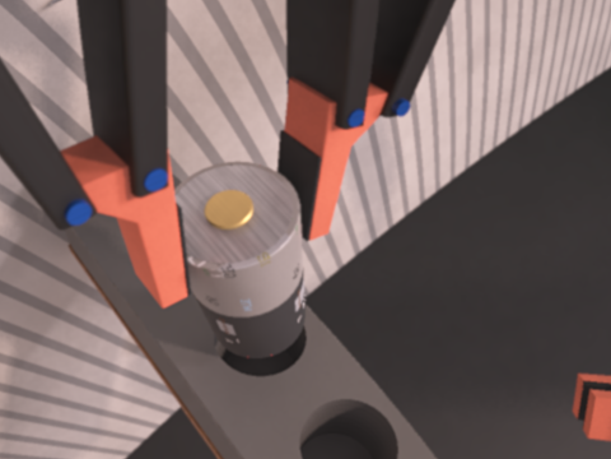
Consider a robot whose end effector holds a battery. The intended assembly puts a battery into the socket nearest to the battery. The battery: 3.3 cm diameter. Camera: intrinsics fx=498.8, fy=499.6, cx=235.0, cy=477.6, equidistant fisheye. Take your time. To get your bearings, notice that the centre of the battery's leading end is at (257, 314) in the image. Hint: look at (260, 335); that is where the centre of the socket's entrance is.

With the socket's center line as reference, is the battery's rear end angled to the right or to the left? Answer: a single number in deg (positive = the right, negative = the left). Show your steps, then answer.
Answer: Leading end at (257, 314)
50 mm back along its center line: (236, 235)
If it were straight, that would be at (256, 209)
The difference has a component of 20.4 px to the left
At about 3.89 px/mm, that's 20.4 / 3.89 = 5.2 mm
Its rear end leans asin(5.2 / 50) = 6° that way, so its leading end points to the right
Answer: -6
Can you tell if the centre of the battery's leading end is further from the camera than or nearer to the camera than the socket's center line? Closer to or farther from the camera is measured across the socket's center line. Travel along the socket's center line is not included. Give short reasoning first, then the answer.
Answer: Leading end at (257, 314), socket at (260, 335)
Gap along the axis ≈ 12.1 mm
Pushed straight in, it lands at (257, 332)
Its miss has a component of 3.0 px further from the camera
Scale that way ≈ 2.29 px/mm
Offset = 3.0 / 2.29 = 1.3 mm
Answer: further
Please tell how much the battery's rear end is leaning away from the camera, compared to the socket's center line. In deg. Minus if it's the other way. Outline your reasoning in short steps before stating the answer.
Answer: If it were straight, the battery would be seen about 35° from end-on
It's seen about 25° from end-on
Its rear end leans 35 - 25 = 10° nearer to the camera, so its leading end points further from the camera
Answer: -10
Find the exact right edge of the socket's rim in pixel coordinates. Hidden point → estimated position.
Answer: (306, 336)
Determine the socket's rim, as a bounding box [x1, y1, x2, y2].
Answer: [213, 298, 306, 376]
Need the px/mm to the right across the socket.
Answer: 2.7
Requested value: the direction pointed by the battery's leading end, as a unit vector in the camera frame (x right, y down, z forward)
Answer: [0.15, 0.10, 0.98]
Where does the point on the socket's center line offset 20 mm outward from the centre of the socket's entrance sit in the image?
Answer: (260, 303)
